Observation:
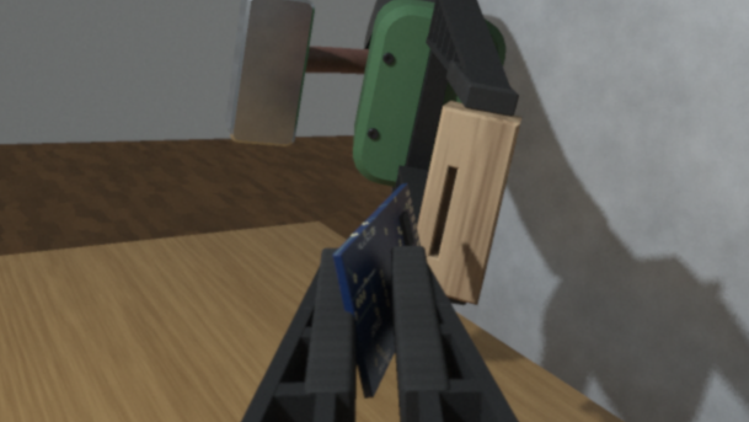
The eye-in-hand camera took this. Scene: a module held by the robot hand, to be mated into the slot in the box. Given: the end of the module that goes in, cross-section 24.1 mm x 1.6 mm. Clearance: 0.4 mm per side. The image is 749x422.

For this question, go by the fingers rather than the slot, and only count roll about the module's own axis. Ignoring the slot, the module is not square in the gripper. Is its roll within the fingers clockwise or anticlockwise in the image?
Anticlockwise

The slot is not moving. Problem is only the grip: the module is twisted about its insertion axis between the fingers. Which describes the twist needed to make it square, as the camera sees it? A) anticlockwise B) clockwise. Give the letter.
B

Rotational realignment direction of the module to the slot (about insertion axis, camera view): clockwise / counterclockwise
clockwise

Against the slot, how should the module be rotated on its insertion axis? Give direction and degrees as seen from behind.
Clockwise 24.0°

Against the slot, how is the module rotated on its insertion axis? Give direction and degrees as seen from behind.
Anticlockwise 24.0°

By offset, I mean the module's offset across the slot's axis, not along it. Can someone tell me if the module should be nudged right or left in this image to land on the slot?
It should be nudged right.

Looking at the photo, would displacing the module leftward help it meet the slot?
No
